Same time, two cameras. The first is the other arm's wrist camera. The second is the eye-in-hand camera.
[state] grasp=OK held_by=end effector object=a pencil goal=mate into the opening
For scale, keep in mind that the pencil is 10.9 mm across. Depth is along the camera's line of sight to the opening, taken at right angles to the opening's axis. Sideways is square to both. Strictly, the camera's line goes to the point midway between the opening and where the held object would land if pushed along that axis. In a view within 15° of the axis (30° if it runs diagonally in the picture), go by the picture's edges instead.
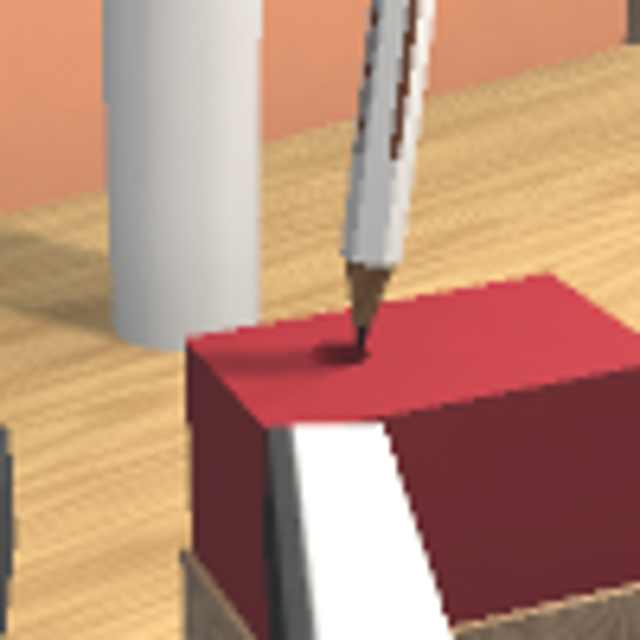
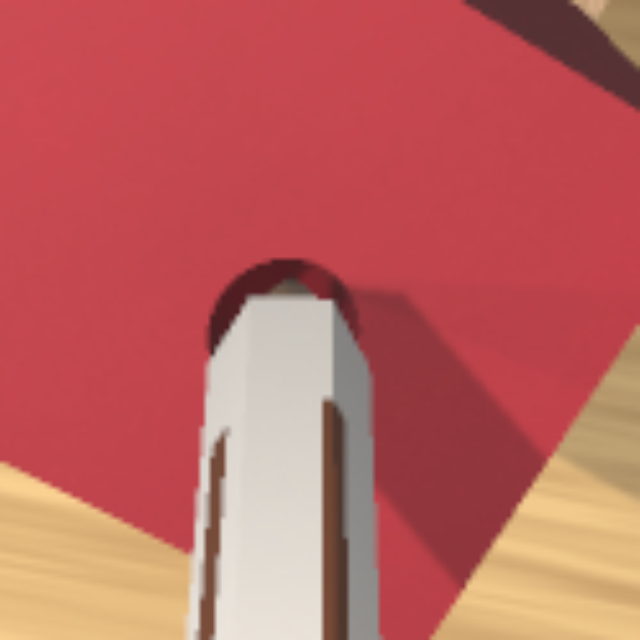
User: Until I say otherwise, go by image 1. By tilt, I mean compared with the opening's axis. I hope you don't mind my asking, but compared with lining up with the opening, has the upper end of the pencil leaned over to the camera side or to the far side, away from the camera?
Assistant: Far side
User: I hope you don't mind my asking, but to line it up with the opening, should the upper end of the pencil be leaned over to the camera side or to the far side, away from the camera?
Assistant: Camera side
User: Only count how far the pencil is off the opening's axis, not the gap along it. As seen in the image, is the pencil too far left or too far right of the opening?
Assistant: Too far right
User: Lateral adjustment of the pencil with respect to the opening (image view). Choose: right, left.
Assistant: Left
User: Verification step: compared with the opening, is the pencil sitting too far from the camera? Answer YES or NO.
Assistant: NO
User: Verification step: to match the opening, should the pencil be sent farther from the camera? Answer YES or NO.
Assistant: YES
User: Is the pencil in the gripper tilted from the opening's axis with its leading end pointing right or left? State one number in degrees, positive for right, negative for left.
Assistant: -6
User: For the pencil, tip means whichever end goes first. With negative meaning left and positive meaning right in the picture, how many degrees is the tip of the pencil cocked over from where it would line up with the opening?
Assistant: -6°
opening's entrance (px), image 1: (338, 353)
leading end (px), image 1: (359, 347)
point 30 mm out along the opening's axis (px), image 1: (340, 195)
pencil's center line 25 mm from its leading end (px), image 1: (376, 209)
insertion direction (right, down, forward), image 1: [0.04, 0.86, 0.50]
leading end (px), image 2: (290, 284)
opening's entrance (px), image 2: (284, 334)
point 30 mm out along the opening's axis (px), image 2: (363, 493)
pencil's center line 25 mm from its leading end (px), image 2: (288, 413)
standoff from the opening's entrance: 2.5 mm
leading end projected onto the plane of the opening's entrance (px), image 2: (284, 273)
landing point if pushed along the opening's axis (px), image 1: (359, 359)
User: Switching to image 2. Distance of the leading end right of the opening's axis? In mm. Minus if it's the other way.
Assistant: 2.1
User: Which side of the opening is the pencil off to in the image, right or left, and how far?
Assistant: Right, 2.1 mm
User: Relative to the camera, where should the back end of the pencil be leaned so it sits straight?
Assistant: Away from the camera
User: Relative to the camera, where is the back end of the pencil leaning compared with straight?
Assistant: Toward the camera
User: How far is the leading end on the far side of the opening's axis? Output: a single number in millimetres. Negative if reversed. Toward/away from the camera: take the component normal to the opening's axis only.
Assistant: -4.0
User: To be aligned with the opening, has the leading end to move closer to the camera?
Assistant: no
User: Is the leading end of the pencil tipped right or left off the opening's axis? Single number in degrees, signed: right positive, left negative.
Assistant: 9
